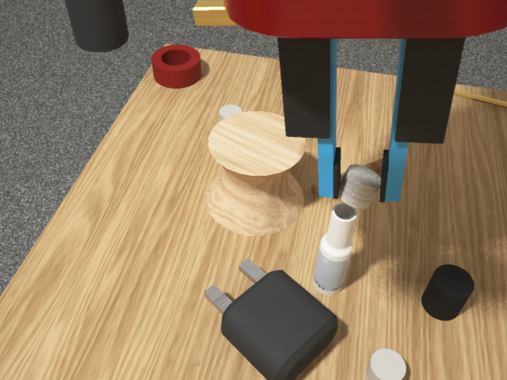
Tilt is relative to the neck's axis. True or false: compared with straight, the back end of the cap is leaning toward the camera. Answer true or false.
false
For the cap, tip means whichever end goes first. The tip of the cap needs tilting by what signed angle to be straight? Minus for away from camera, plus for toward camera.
-16°
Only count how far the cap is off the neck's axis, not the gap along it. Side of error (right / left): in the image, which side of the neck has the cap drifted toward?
Right
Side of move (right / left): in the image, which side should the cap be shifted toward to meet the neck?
Left
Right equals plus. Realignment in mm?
-2 mm
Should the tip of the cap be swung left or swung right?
It should be swung right.
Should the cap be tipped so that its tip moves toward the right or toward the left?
Its tip should move toward the right.
